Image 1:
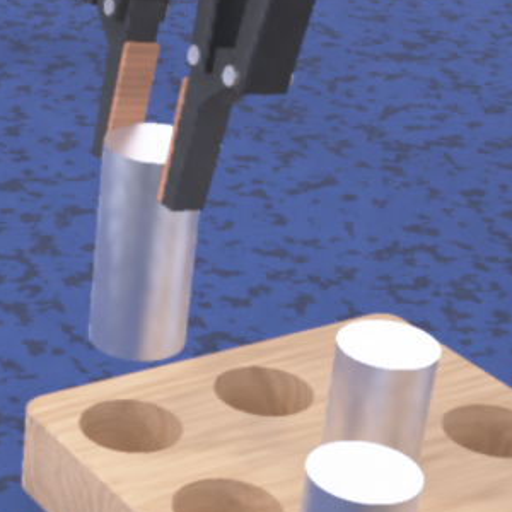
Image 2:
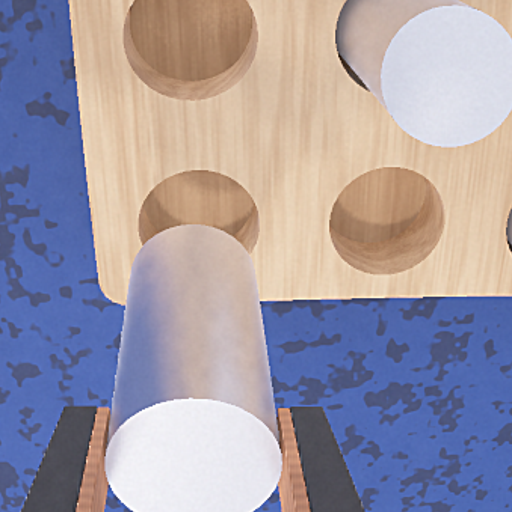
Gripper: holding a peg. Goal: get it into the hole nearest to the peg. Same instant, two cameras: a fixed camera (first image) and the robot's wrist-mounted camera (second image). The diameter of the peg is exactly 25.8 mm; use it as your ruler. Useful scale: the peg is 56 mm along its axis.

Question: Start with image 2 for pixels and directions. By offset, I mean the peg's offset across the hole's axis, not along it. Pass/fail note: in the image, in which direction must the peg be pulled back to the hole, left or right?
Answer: Right
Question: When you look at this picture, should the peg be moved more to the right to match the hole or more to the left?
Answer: right
